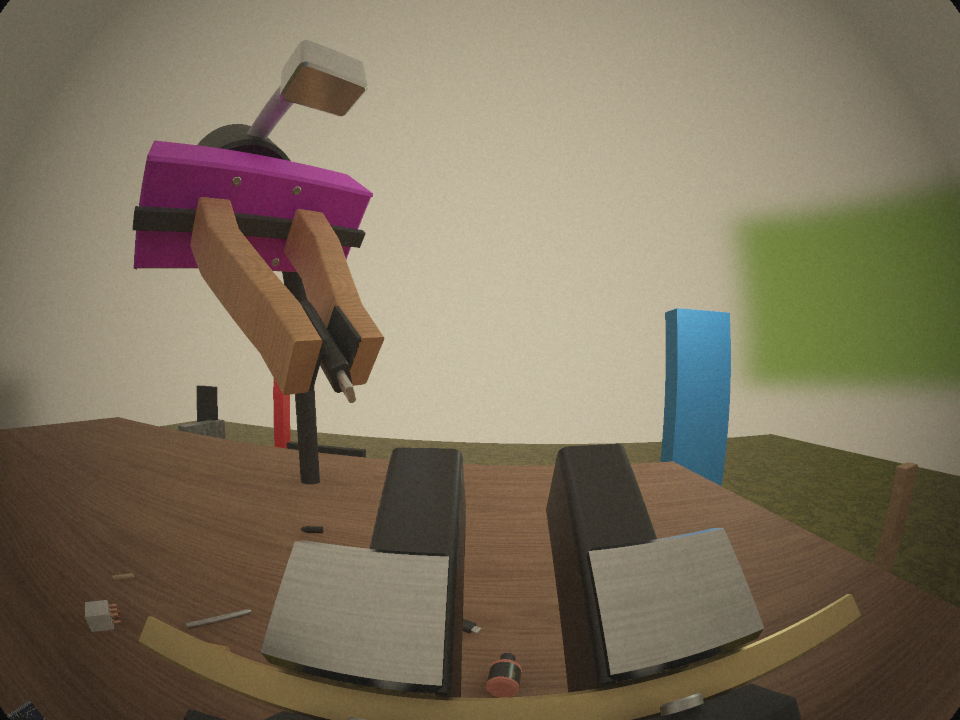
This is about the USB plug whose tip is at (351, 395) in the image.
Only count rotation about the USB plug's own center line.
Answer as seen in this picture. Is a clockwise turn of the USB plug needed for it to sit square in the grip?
Yes

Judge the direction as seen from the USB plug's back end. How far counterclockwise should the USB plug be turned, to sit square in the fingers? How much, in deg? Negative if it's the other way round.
+27

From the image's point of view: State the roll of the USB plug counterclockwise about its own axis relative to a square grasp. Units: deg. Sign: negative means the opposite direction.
+27
